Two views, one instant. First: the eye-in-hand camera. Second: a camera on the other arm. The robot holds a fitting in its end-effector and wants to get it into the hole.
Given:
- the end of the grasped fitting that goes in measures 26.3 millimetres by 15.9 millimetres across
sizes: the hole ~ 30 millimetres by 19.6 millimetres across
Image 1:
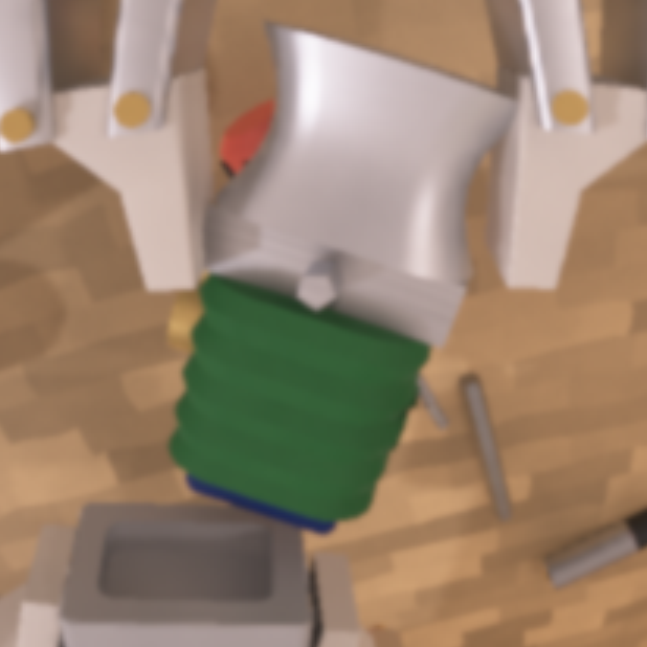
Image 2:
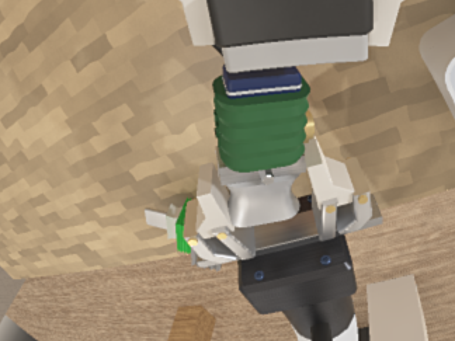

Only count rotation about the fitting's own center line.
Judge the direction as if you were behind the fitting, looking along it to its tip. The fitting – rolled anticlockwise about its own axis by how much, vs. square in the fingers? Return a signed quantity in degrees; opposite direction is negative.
-10
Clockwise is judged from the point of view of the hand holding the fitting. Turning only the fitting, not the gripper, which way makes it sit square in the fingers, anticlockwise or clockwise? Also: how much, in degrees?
anticlockwise, 10°
